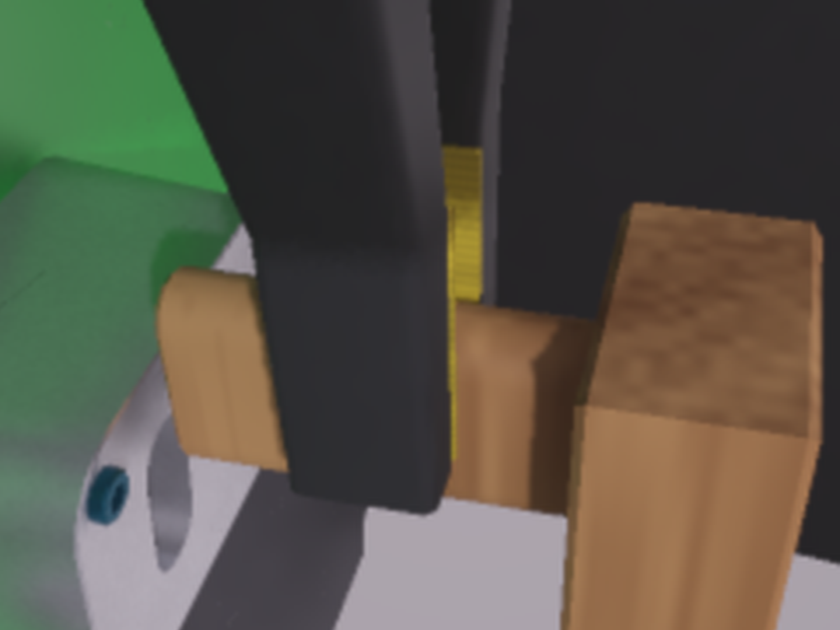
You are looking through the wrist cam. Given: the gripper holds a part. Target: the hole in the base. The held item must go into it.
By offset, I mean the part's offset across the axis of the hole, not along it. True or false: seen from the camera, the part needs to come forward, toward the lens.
False
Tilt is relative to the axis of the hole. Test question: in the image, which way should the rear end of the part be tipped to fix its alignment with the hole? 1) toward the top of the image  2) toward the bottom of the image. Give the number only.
2
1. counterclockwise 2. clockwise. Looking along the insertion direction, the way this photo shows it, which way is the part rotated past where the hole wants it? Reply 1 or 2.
2
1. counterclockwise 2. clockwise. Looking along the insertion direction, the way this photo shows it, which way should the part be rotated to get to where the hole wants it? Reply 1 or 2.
1
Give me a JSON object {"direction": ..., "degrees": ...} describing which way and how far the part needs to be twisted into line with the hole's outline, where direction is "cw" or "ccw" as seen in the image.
{"direction": "ccw", "degrees": 4}
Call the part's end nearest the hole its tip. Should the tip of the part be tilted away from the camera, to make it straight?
No
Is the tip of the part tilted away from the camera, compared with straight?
Yes
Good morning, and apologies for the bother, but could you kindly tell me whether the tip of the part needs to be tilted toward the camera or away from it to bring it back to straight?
Toward
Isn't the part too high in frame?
Yes
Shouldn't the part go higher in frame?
No
